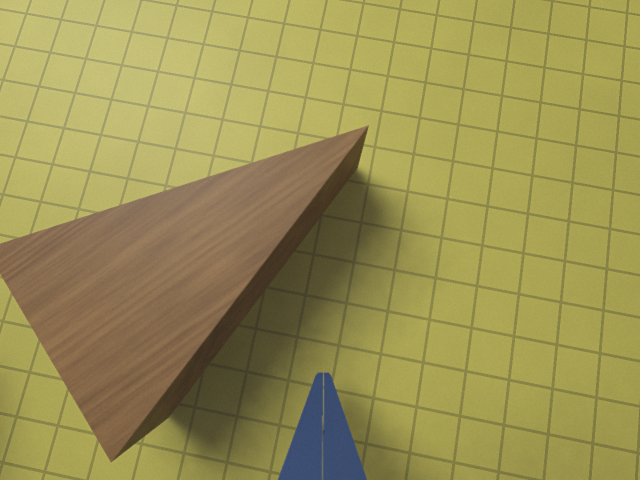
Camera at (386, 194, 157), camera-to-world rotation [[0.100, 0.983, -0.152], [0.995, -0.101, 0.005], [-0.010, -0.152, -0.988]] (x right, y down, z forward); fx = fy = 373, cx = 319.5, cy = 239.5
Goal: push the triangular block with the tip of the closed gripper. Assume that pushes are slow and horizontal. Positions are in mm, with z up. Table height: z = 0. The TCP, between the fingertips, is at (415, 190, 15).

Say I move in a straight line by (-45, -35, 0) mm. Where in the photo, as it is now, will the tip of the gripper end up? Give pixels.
(220, 264)

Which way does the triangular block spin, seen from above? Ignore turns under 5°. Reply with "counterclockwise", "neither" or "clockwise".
counterclockwise
